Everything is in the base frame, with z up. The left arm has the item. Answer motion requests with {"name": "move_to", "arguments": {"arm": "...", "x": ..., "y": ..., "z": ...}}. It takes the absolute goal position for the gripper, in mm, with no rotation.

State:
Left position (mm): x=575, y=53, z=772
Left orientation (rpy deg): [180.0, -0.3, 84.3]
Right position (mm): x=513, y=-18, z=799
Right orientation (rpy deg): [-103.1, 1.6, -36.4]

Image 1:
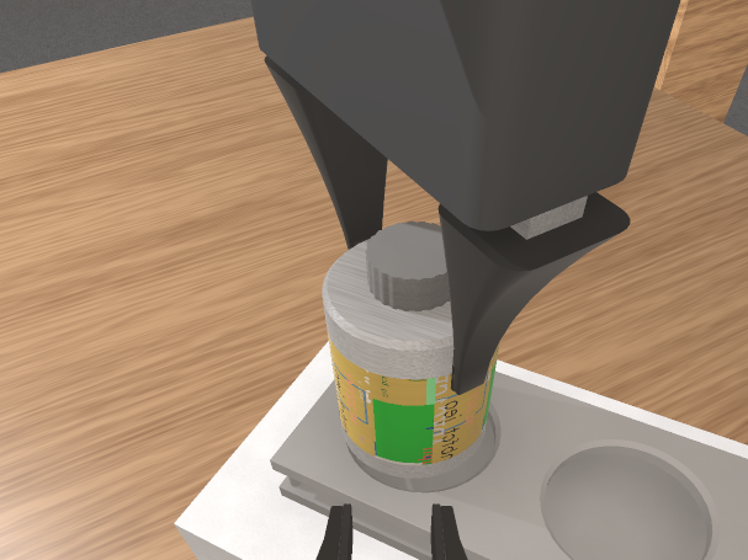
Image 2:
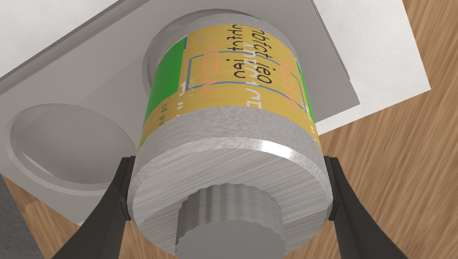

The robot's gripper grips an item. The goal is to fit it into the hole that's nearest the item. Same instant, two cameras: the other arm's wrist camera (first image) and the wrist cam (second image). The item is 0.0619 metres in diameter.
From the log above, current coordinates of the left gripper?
x=575, y=53, z=772

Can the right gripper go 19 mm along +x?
{"name": "move_to", "arguments": {"arm": "right", "x": 532, "y": -18, "z": 799}}

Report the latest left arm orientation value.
[180.0, -0.3, 84.3]
